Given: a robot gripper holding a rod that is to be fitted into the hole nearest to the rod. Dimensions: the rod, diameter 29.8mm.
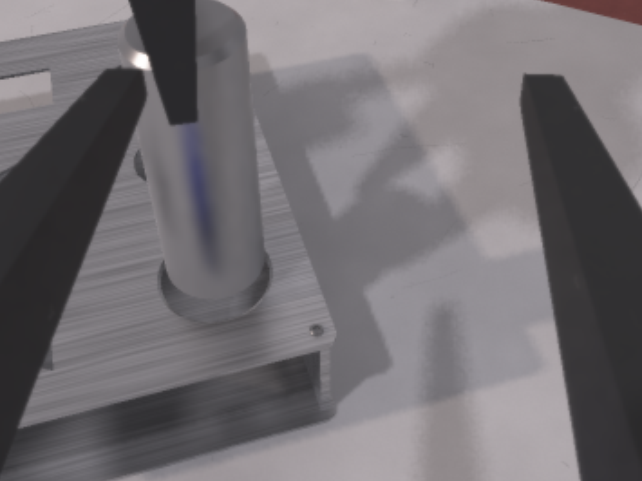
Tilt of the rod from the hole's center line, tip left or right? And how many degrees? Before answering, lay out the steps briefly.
Tip at (216, 263)
50 mm back along its center line: (198, 141)
If it were straight, that would be at (197, 142)
The difference has a component of 0.4 px right
At about 3.88 px/mm, that's 0.4 / 3.88 = 0.1 mm
Its back end leans asin(0.1 / 50) = 0° that way
So: 0 degrees
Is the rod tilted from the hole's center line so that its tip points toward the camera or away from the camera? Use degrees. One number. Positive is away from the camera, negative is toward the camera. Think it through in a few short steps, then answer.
Tip at (216, 263)
50 mm back along its center line: (198, 141)
If it were straight, that would be at (197, 142)
The difference has a component of 0.9 px away from the camera
At about 2.58 px/mm, that's 0.9 / 2.58 = 0.3 mm
Its back end leans asin(0.3 / 50) = 0° that way
So: 0
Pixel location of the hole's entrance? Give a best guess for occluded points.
(215, 274)
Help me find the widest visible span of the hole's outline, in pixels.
110 px
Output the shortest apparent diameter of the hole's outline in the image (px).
85 px
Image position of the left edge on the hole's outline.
(160, 284)
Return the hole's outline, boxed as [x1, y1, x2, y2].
[160, 233, 269, 320]
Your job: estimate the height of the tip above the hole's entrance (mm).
6.4 mm
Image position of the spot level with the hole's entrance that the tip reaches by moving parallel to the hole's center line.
(218, 276)
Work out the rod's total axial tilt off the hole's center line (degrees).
0 degrees
